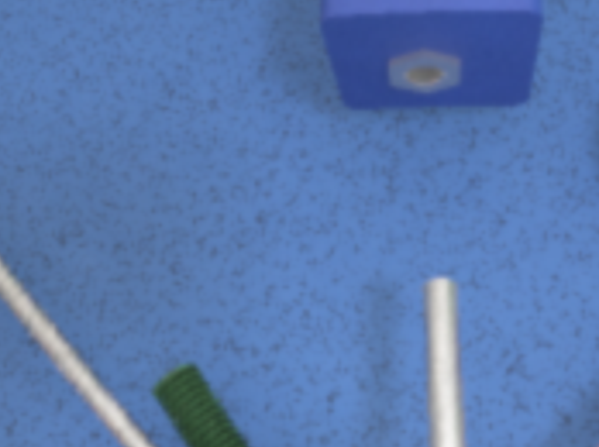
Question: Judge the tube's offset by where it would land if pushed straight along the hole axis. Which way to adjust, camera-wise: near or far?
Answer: Far.
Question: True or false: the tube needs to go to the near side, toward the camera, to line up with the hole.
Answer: False
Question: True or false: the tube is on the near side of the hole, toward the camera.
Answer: True
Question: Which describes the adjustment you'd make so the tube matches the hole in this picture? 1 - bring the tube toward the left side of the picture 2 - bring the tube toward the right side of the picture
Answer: 1
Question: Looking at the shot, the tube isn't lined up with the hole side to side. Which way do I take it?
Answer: Left
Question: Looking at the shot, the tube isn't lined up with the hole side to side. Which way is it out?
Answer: Right
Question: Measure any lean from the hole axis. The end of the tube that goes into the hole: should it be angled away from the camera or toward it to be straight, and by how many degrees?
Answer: Toward the camera, 10.2°
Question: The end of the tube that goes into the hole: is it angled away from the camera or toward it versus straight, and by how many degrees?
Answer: Away from the camera, 10.2°
